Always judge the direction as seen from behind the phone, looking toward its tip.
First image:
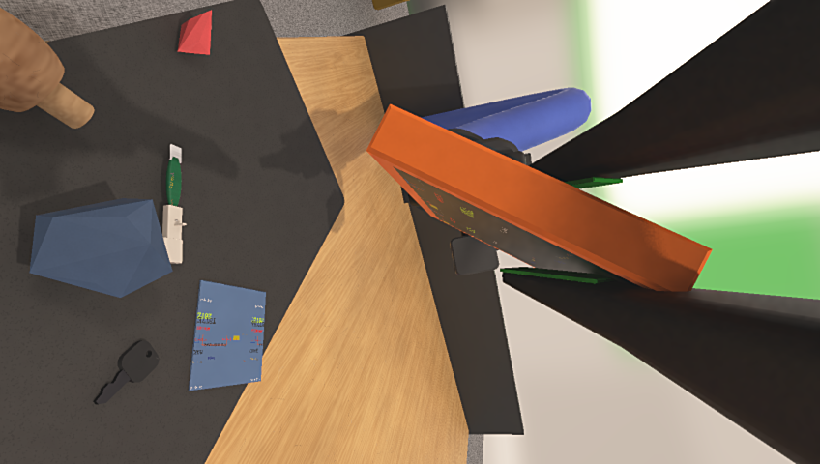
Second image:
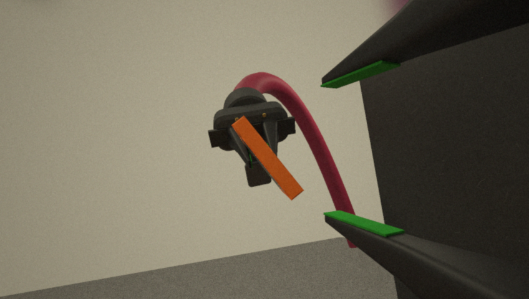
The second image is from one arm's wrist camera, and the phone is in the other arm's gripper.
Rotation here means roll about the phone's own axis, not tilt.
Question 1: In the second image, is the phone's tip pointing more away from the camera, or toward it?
toward
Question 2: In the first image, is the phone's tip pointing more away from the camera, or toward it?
away
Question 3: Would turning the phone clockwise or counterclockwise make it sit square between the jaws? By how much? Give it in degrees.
counterclockwise, 28 deg
